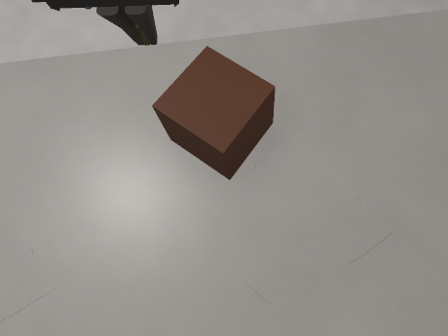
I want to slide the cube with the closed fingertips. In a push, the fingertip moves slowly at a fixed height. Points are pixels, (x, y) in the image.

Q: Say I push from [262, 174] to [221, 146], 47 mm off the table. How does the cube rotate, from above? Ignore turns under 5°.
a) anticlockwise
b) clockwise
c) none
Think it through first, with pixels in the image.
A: In the image, it goes mostly left.
The center of mass is at [218, 115]. Projected to the push's height, it's at [216, 104].
The push's line passes below the center of mass.
Pushing left, below the center of mass, turns it clockwise.
Answer: b
